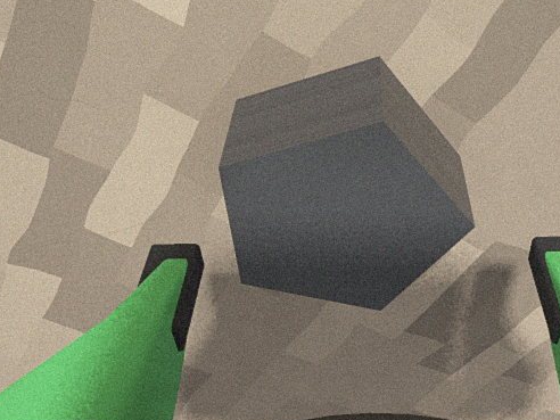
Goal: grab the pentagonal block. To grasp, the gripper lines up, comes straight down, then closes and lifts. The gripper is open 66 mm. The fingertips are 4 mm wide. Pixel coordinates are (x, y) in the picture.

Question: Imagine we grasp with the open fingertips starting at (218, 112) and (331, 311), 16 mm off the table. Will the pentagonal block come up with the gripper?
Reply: Yes
